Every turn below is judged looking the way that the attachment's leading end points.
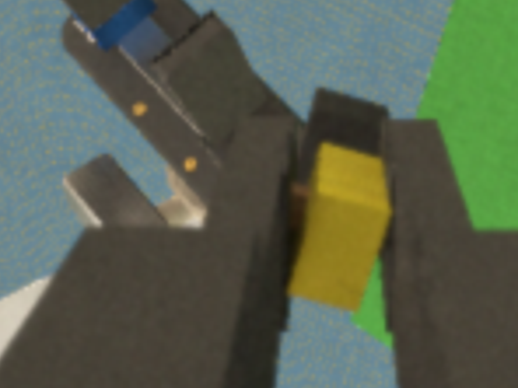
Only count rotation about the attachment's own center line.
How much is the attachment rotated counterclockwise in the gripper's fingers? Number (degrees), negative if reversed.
-16

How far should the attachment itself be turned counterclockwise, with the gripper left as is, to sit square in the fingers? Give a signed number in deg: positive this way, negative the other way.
16
